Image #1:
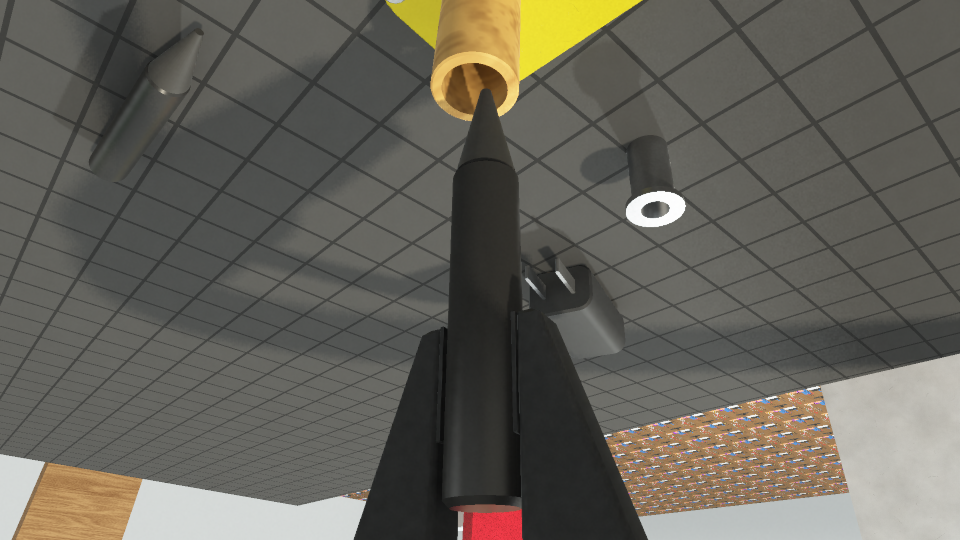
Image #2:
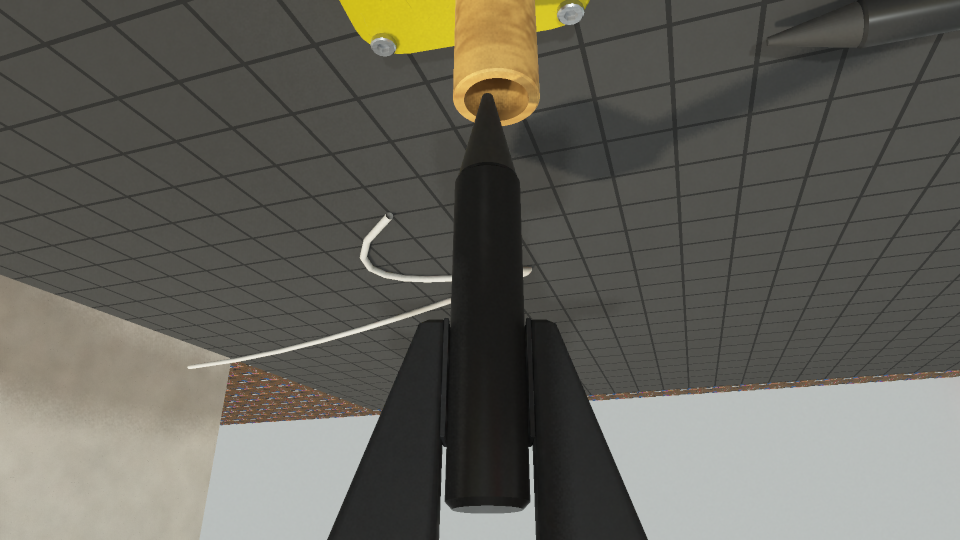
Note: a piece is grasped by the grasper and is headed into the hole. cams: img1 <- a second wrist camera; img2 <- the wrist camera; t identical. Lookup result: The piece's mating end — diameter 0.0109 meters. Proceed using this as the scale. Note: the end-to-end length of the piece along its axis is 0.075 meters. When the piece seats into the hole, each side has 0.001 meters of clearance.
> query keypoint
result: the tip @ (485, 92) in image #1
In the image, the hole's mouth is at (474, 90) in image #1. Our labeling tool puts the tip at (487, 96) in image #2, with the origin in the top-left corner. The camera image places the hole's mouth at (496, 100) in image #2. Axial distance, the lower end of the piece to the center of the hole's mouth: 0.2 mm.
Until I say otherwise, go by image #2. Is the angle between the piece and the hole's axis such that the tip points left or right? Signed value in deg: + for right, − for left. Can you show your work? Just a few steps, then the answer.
Tip at (487, 96)
50 mm back along its center line: (487, 335)
If it were straight, that would be at (488, 343)
The difference has a component of 1.1 px left
At about 6.31 px/mm, that's 1.1 / 6.31 = 0.2 mm
Its rear end leans asin(0.2 / 50) = 0° that way
Answer: 0

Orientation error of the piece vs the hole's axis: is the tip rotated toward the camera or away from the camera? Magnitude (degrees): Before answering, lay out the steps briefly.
If it were straight, the piece would be seen about 50° from end-on
It's seen about 45° from end-on
Its rear end leans 50 - 45 = 5° toward the camera, so its tip points away from the camera
Answer: Away, 5°

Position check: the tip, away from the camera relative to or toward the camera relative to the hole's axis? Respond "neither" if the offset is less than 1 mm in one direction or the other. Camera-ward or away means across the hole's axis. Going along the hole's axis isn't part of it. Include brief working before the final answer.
Image #2: tip at (487, 96), hole at (496, 100)
Image #1: tip at (485, 92), hole at (474, 90)
Let g be the gap along the axis, d the offset away from image #2's camera, and s the offset to the right in image #2
s ≈ -1.8 mm
In image #2 it looks -0.7 mm out along the axis: 0.77 g + 0.64 d + 0.01 s = -0.7
In image #1 it looks 0.3 mm out along the axis: 0.66 g - 0.62 d + 0.43 s = 0.3
Solving: g = 0.3 mm, d = -1.4 mm
Answer: Toward
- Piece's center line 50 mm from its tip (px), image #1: (485, 332)
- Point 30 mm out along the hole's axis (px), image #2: (498, 235)
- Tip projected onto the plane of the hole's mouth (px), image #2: (487, 96)
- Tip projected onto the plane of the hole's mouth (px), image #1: (486, 91)
